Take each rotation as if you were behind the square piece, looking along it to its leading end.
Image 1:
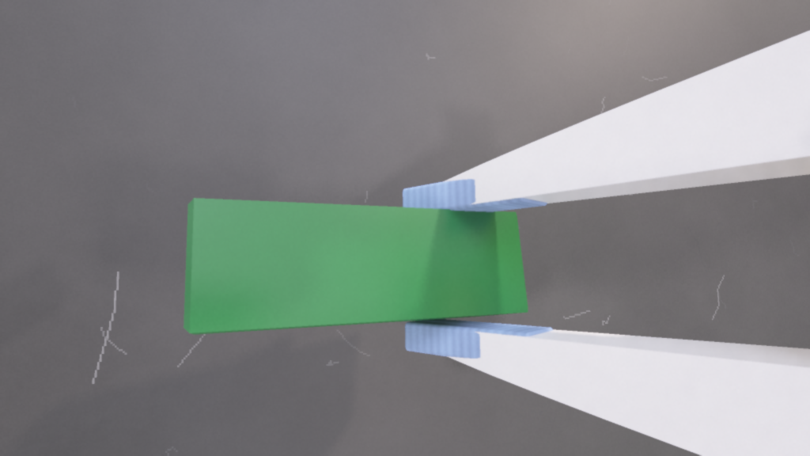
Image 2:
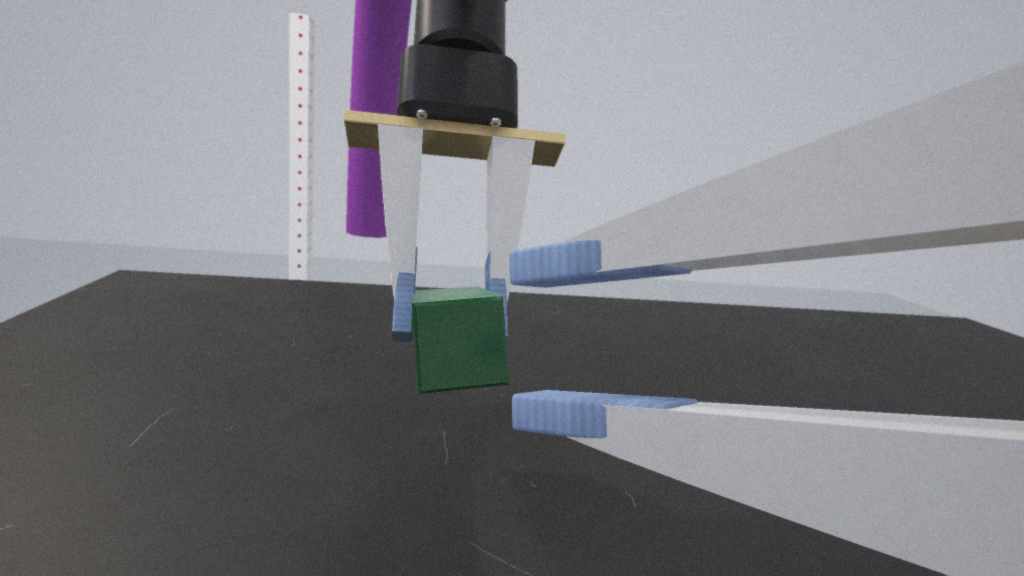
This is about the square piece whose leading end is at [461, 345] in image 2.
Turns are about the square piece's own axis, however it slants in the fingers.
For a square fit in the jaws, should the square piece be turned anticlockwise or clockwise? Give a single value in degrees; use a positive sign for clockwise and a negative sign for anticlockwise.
-8

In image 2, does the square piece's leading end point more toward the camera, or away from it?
Toward
